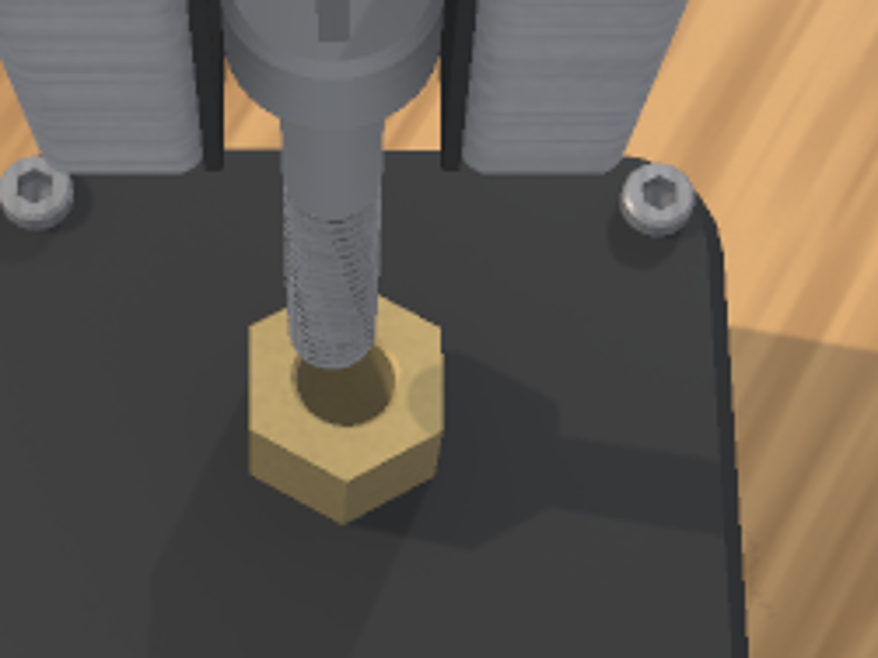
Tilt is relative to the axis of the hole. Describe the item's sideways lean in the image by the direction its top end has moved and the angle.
Left, 2°
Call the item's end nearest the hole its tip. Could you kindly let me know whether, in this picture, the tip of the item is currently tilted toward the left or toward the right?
The tip is tilted toward the right.
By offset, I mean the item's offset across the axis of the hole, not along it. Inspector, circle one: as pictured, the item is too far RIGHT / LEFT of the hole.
Left
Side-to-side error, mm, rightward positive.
-1.2 mm
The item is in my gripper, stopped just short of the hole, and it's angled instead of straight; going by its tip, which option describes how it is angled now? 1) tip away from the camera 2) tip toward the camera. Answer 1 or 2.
2
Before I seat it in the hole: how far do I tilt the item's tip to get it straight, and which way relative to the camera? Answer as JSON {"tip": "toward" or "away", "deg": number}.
{"tip": "away", "deg": 3}
